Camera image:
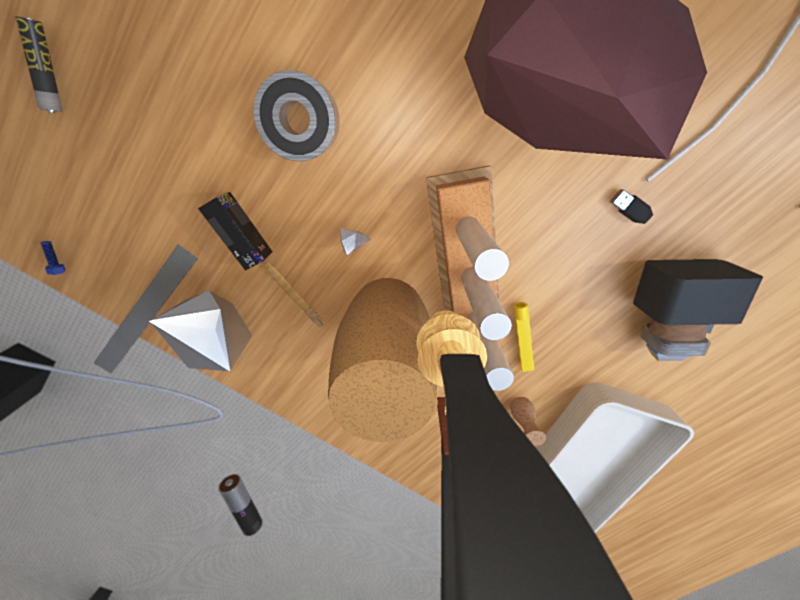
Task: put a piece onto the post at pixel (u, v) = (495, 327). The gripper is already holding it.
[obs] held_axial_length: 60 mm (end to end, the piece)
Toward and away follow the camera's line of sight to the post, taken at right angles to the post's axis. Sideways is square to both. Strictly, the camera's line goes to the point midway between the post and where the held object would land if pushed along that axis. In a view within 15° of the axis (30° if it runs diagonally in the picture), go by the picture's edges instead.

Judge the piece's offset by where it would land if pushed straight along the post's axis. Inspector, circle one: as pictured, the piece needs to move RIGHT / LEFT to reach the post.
Right
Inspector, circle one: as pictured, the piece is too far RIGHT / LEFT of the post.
Left
